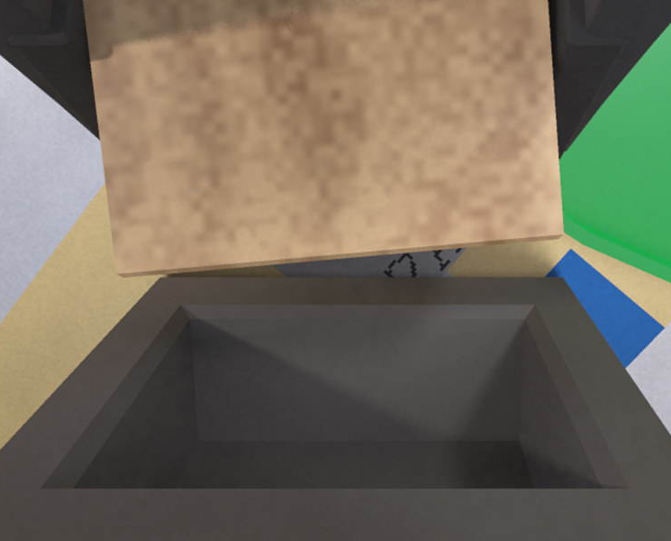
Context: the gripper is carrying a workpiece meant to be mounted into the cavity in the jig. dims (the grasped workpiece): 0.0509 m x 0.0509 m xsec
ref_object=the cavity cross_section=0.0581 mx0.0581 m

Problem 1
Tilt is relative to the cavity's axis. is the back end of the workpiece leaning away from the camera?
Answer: yes

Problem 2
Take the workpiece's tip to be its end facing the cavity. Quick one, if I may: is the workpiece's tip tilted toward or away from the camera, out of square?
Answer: Toward

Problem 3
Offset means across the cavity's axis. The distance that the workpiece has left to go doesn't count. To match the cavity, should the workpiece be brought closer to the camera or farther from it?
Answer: Closer

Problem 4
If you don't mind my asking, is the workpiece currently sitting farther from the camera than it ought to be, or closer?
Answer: farther

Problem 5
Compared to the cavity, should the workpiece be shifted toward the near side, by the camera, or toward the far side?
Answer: Toward the near side, 7.2 mm.

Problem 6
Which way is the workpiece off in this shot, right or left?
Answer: It's off to the right.

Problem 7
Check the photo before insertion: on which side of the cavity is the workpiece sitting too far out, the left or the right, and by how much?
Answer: The right, 0.6 mm

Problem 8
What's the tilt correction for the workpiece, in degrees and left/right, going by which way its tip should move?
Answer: 4.6° left

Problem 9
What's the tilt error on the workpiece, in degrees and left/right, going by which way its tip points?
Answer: 4.6° right

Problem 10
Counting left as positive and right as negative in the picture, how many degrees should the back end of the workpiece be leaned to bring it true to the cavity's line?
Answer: -4.6°
